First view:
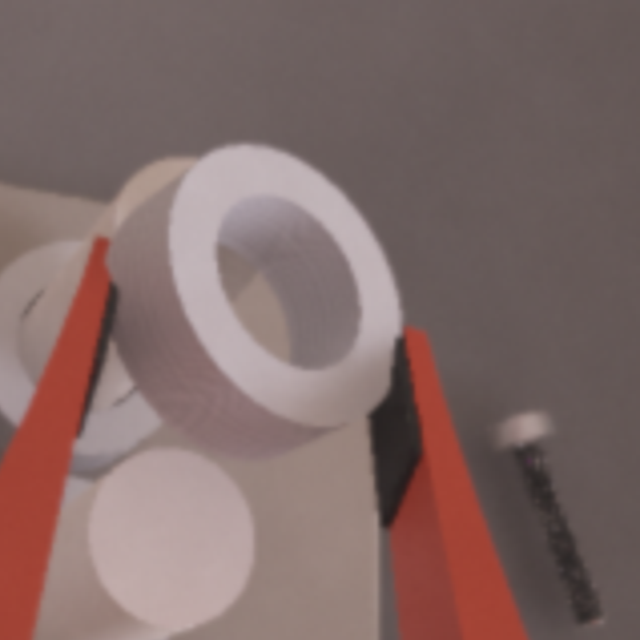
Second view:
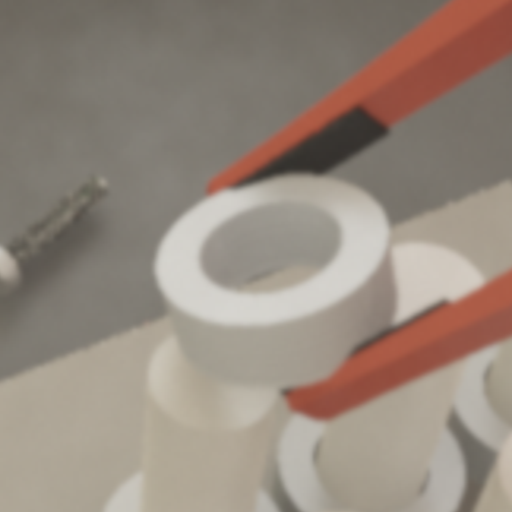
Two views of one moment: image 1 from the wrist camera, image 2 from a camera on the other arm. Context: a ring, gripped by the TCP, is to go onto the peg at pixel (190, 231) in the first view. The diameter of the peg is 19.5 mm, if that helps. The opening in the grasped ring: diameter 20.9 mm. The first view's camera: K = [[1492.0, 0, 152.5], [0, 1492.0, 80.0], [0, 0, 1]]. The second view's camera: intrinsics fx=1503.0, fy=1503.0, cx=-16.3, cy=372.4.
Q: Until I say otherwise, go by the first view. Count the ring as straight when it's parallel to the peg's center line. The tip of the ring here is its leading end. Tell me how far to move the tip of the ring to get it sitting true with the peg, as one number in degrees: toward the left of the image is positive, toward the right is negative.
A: -18°

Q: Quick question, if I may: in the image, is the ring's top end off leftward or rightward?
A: It is off 18° rightward.

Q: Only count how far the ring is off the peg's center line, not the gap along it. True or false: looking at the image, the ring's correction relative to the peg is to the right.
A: False

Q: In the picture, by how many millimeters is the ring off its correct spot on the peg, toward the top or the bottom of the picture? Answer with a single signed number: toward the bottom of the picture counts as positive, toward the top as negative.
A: +13.0 mm

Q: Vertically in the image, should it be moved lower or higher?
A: Higher

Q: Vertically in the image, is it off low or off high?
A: Low

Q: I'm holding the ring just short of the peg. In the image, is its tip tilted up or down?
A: Down
